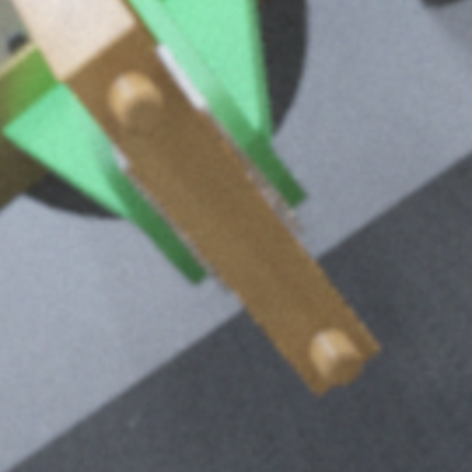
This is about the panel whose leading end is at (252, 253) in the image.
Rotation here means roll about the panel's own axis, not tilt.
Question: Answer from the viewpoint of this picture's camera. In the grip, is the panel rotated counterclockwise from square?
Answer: No

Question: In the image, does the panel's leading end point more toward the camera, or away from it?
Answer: Toward
